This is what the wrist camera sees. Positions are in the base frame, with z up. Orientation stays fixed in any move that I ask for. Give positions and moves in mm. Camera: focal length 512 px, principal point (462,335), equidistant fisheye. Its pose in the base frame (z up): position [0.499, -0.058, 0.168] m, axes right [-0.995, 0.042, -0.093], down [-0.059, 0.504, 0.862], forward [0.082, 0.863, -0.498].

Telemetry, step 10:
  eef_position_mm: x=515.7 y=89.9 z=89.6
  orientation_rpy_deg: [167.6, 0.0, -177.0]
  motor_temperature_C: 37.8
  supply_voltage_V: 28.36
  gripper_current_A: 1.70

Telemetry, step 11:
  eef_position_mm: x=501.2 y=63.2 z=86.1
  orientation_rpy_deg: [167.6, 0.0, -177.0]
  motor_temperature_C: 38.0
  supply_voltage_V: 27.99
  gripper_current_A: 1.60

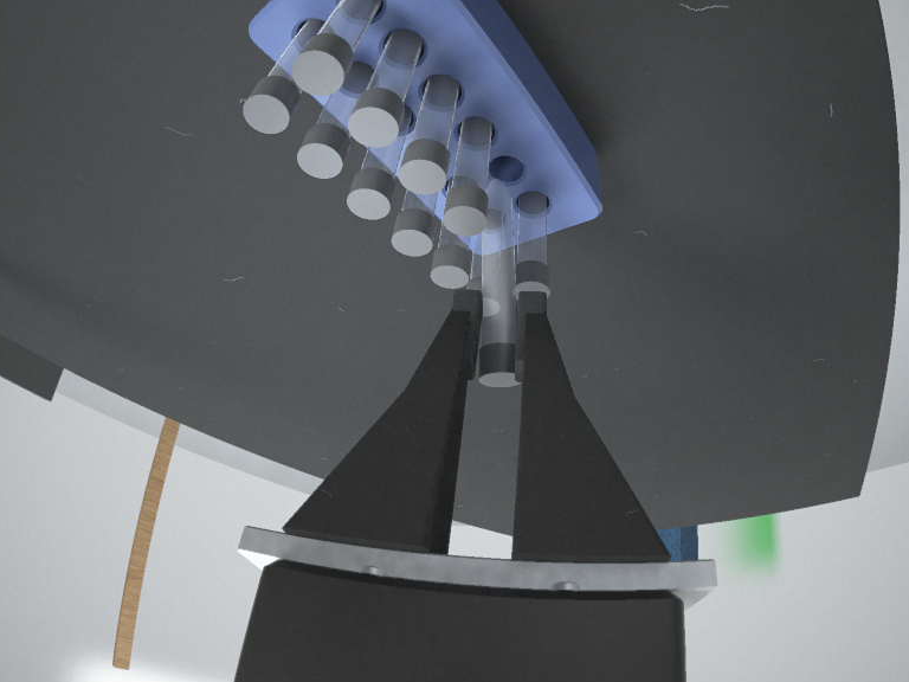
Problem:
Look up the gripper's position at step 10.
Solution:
x=515.7 y=89.9 z=89.6

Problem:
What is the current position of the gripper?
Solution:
x=501.2 y=63.2 z=86.1

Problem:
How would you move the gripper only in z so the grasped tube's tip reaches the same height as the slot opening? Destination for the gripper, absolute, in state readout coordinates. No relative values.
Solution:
x=501.2 y=63.2 z=81.2
